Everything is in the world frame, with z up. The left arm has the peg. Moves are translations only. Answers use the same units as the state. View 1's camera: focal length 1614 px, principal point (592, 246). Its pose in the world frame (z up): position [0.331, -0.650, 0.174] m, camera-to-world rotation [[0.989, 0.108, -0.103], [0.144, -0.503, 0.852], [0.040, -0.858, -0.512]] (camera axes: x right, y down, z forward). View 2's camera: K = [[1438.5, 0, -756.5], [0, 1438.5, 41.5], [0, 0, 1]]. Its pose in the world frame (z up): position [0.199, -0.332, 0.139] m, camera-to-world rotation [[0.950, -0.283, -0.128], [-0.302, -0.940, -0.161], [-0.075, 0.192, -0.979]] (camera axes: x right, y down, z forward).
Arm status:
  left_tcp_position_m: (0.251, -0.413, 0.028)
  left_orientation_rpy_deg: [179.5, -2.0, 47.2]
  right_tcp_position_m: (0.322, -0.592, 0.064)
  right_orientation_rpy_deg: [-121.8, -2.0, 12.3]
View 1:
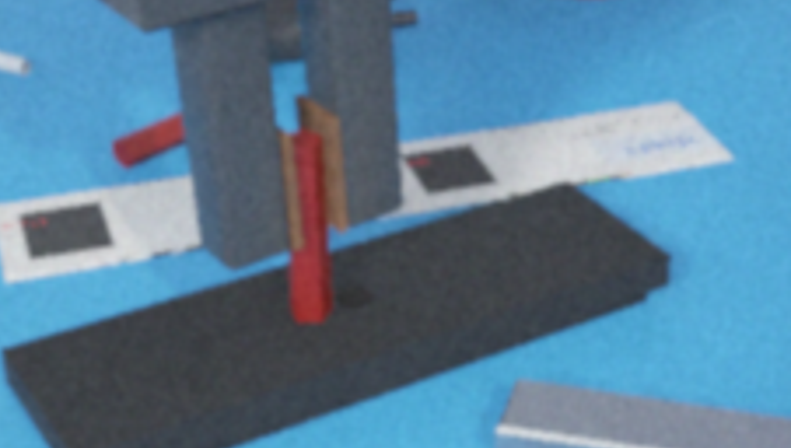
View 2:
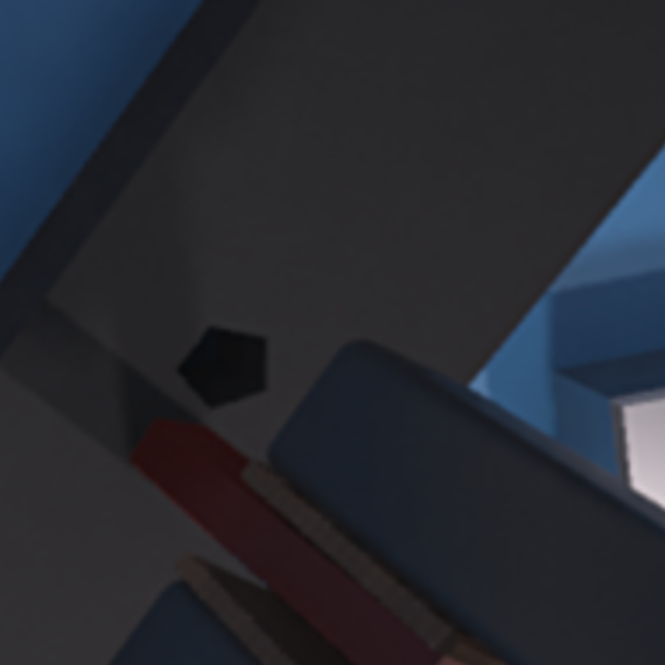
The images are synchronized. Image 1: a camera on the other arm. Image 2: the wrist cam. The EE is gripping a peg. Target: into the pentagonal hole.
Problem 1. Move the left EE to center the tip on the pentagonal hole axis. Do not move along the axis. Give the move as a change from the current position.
(0.006, 0.007, 0.000)
